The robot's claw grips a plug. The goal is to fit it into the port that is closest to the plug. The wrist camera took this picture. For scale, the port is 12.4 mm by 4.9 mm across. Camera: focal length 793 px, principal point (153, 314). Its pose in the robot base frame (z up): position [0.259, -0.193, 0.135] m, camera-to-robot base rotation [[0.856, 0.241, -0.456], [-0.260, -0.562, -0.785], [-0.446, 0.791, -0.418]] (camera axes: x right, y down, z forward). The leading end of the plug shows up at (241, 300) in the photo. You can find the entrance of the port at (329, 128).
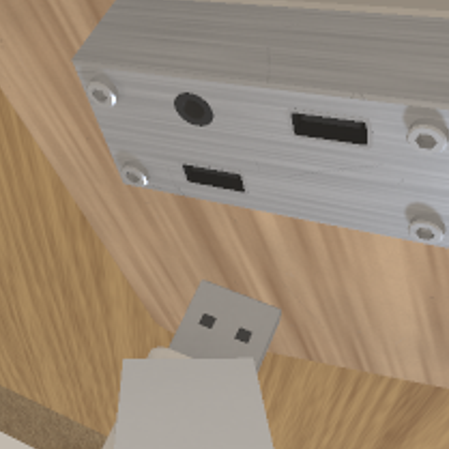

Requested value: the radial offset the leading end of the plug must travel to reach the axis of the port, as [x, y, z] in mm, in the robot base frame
[0.1, 0.0, 0.0]
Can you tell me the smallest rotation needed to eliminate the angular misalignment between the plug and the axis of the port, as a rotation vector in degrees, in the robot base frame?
[-6, 0, 0]
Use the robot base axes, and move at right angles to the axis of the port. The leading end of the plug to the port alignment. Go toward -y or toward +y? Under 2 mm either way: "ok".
ok
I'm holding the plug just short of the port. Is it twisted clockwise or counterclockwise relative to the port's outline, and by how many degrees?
Clockwise, 15.1 degrees.
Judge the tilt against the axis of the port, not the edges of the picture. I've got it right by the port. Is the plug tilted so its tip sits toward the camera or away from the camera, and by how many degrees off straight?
Tip toward the camera, 5.2°
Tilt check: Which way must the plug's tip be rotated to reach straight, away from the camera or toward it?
The tip must be rotated 5.2° away from the camera.
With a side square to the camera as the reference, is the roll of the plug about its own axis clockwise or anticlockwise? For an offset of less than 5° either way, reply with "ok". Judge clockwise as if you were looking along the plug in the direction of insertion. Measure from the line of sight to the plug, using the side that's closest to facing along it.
anticlockwise
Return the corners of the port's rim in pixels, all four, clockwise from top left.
(290, 112), (366, 122), (368, 145), (294, 134)
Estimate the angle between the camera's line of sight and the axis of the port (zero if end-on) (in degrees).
48.1°
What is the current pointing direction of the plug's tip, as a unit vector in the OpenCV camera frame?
[0.42, -0.84, 0.34]
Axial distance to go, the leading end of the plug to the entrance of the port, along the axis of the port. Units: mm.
34.8 mm
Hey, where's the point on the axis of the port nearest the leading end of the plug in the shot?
(241, 300)
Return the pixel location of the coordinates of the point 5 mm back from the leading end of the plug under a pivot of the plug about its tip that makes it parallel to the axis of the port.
(226, 328)
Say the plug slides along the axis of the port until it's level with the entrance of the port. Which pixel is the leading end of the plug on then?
(328, 128)
